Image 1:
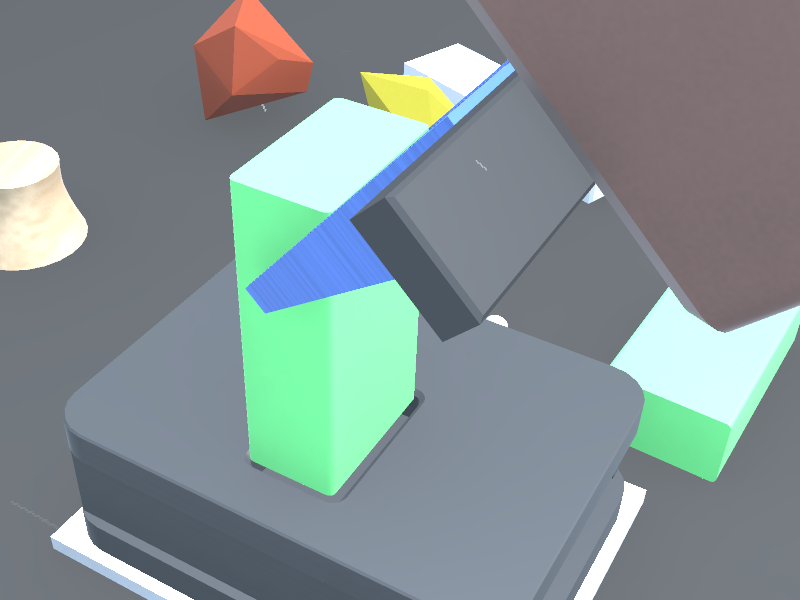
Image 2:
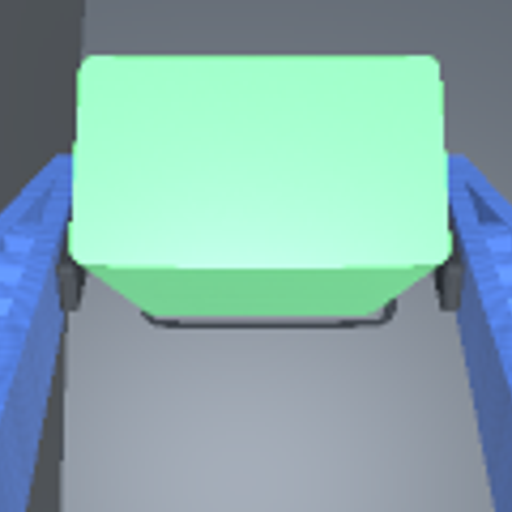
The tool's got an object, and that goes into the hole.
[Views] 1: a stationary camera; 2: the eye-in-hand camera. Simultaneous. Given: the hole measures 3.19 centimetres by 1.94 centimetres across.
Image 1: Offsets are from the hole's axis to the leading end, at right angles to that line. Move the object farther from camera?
Yes
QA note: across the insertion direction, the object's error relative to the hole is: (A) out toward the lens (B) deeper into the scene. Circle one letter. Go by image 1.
A
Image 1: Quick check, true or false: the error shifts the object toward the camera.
True
